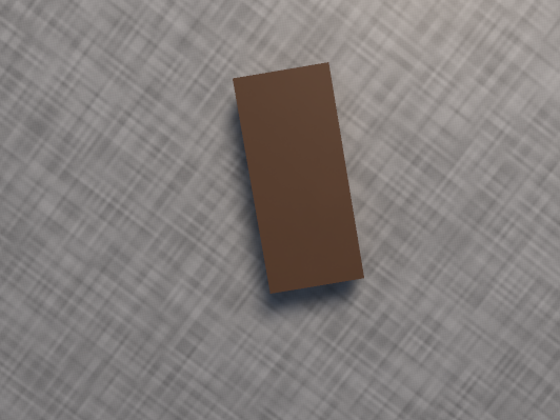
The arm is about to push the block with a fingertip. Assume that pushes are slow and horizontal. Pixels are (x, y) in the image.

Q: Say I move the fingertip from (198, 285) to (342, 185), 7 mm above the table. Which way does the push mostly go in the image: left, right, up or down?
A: right

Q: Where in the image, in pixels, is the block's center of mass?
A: (300, 179)

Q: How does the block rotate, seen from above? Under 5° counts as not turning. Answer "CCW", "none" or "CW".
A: CCW
